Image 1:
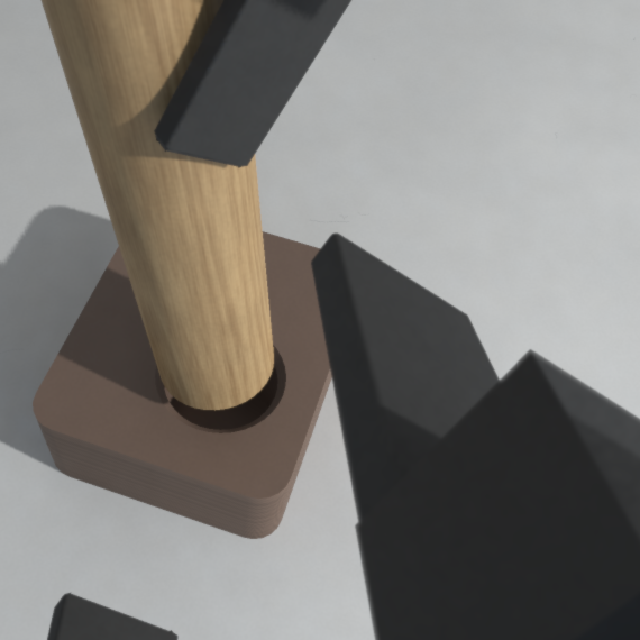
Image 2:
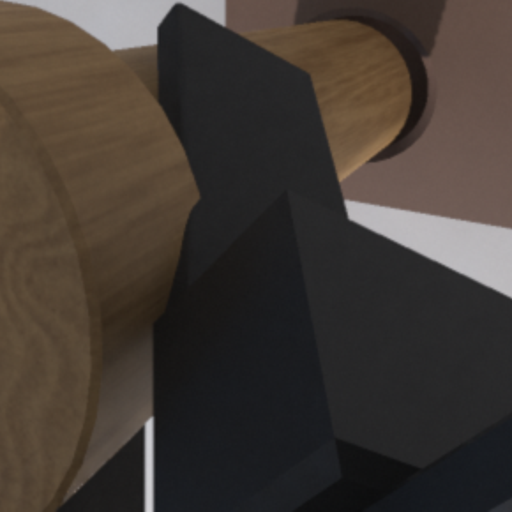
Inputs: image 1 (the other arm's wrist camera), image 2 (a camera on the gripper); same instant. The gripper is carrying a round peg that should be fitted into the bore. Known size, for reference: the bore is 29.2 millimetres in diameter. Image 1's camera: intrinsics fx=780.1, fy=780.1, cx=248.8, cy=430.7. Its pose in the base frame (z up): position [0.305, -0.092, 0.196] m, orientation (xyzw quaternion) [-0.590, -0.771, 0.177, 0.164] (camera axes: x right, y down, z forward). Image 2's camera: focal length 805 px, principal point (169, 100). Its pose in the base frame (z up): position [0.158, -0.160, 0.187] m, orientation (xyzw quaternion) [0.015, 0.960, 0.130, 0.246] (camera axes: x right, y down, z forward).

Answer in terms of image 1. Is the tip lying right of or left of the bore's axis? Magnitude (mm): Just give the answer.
Left, 1.2 mm
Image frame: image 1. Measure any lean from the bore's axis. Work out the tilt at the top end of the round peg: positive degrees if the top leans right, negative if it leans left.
-7°
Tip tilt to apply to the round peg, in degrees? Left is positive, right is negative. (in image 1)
+7°
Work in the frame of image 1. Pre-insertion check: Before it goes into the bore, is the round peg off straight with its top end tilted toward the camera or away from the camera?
Its top end is tilted 3° away from the camera.
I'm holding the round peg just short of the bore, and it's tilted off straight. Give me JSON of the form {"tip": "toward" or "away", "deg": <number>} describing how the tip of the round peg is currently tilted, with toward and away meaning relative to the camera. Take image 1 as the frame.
{"tip": "toward", "deg": 3}
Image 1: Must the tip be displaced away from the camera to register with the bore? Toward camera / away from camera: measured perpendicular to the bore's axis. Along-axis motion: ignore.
Yes
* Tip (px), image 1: (216, 361)
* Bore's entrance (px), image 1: (220, 375)
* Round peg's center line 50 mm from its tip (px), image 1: (185, 206)
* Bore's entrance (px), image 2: (353, 87)
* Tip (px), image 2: (338, 91)
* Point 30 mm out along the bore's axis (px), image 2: (306, 128)
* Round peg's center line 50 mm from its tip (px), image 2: (242, 131)
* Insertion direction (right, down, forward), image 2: [0.47, -0.26, 0.85]
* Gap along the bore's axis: 7.5 mm
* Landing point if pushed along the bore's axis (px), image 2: (349, 82)
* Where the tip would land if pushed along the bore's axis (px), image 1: (216, 377)
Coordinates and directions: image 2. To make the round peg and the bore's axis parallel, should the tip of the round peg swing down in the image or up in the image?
Up
